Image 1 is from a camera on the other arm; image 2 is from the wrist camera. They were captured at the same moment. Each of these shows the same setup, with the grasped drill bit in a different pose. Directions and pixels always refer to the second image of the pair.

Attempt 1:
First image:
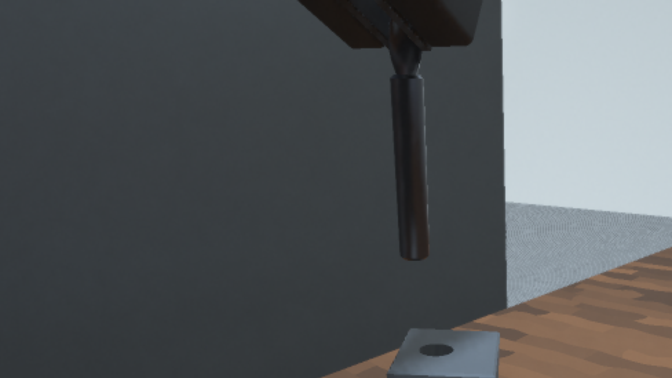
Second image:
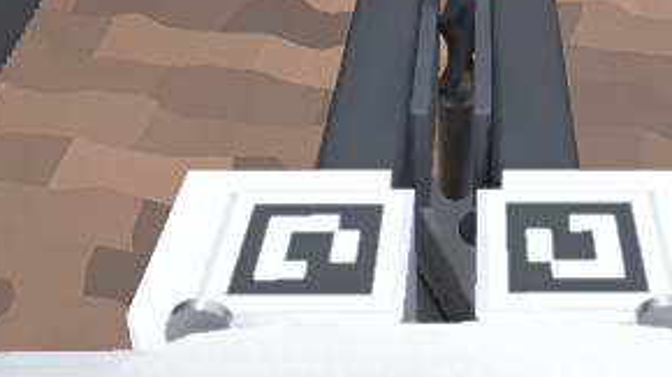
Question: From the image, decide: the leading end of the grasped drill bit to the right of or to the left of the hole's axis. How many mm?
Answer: left, 4.1 mm

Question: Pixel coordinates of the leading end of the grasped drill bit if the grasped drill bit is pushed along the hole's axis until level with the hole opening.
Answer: (456, 235)

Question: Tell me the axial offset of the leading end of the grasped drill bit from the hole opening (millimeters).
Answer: 19.8 mm

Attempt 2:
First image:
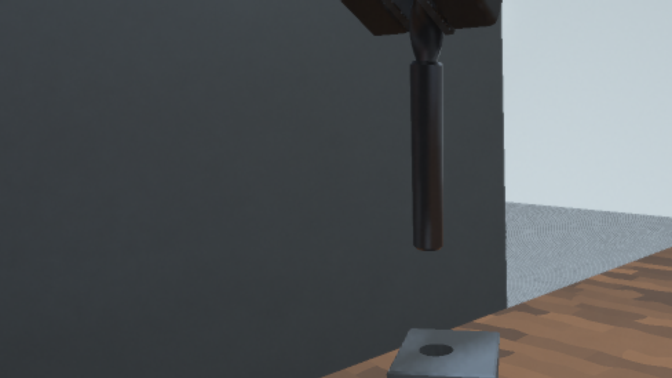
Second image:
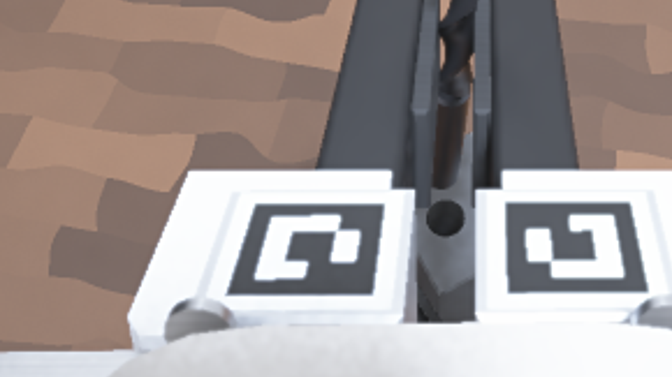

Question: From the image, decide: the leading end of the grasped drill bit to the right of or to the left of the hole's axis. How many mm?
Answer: left, 1.0 mm

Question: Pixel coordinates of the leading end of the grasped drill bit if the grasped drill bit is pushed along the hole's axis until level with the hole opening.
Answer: (440, 222)

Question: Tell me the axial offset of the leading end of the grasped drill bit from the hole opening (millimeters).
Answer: 22.1 mm

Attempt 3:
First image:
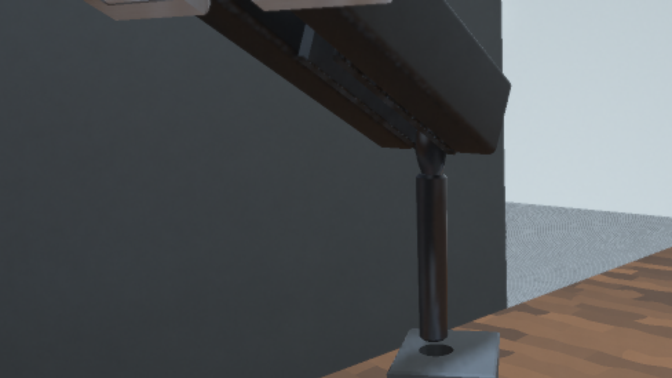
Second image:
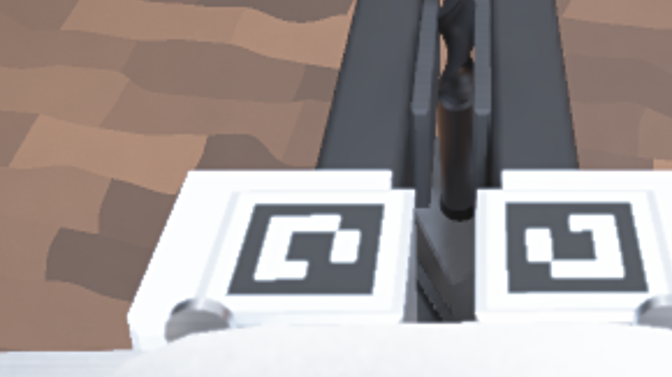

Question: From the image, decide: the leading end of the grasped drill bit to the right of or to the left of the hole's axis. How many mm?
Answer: left, 0.3 mm

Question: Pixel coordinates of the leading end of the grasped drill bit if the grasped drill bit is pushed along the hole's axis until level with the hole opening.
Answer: (458, 203)

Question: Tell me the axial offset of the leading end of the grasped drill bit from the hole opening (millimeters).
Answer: 2.7 mm
